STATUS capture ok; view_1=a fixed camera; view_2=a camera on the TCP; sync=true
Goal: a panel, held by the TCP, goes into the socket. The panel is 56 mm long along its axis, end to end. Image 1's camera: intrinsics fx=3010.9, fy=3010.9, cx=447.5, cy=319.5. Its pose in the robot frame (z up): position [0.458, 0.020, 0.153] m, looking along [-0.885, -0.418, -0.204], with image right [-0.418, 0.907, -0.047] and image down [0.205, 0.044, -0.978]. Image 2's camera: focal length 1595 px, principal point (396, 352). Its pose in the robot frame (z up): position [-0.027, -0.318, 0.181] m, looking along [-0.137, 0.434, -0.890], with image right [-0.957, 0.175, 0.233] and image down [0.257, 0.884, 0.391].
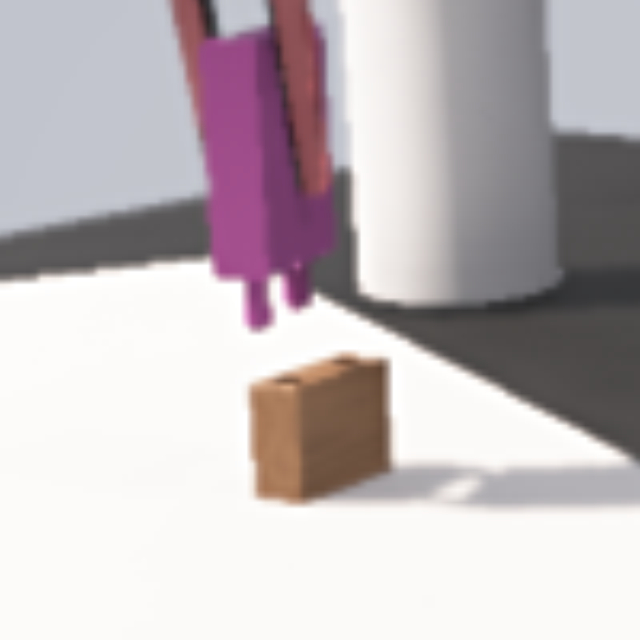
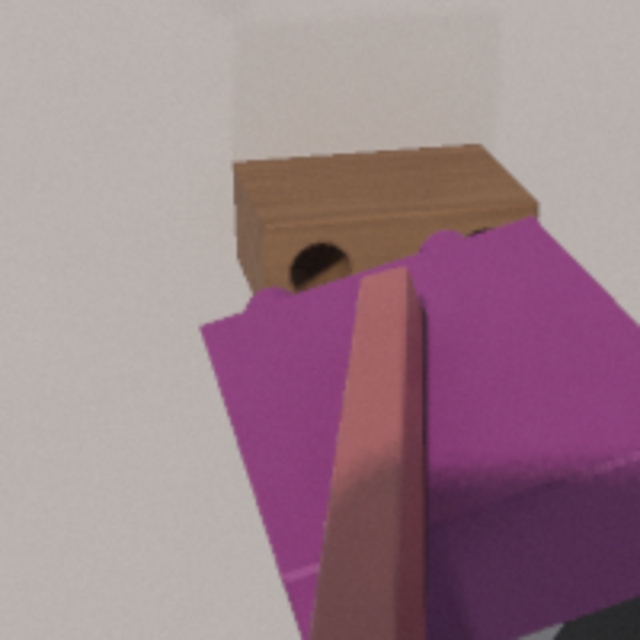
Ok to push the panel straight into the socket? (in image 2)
No. Turn the panel 14 degrees clockwise, as seen from its back end. Move the panel 7.6 mm right and 3.0 mm down in the image. Then slide it straight in.

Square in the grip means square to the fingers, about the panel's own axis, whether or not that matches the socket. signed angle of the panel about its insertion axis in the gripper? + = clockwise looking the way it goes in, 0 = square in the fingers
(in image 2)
+3°

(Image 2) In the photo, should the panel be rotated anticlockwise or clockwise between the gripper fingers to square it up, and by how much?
It should be rotated 3° anticlockwise between the fingers.
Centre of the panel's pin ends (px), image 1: (279, 319)
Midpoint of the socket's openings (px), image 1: (318, 369)
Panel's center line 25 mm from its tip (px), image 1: (271, 192)
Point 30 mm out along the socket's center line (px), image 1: (310, 219)
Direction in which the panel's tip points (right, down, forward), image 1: [0.05, 0.98, 0.20]
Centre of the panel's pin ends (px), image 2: (358, 283)
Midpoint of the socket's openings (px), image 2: (404, 266)
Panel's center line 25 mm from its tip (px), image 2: (419, 385)
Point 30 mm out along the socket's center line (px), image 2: (482, 379)
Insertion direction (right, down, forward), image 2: [-0.23, -0.39, 0.89]
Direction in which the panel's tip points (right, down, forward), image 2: [-0.23, -0.39, 0.89]
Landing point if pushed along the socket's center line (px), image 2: (335, 245)
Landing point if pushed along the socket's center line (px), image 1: (282, 376)

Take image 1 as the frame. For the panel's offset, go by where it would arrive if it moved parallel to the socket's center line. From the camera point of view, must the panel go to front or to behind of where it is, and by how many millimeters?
To behind, 4.0 mm

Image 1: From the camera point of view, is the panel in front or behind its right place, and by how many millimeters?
In front, 4.0 mm
